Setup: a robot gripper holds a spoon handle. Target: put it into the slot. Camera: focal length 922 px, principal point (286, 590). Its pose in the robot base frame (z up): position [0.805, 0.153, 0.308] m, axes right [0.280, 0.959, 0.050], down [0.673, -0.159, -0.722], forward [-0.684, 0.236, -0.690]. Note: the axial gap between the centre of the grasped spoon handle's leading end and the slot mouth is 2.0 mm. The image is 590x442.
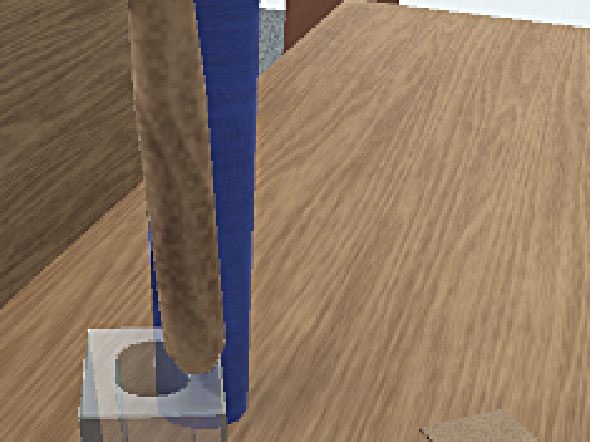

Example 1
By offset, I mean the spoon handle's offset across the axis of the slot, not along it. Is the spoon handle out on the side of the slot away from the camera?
No

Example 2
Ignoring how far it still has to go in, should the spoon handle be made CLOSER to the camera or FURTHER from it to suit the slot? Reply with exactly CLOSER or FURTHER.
FURTHER

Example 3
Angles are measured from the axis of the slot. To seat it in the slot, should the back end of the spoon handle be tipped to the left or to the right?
right

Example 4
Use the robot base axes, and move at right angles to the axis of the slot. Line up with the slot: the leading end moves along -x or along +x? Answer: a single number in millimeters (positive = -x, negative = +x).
2.9

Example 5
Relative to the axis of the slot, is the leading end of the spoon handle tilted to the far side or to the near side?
Near side

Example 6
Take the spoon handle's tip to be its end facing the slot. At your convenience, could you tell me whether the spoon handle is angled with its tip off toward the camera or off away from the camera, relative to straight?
Toward

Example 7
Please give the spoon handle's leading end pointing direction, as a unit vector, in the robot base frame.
[0.06, 0.06, -1.00]
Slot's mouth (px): (152, 367)
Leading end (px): (197, 360)
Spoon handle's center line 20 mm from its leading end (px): (183, 225)
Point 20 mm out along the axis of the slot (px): (141, 237)
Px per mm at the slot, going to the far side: 3.4
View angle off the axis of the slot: 60.4°
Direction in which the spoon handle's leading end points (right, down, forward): [0.03, 0.75, 0.66]
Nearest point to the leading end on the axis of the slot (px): (151, 355)
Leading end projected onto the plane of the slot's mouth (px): (197, 371)
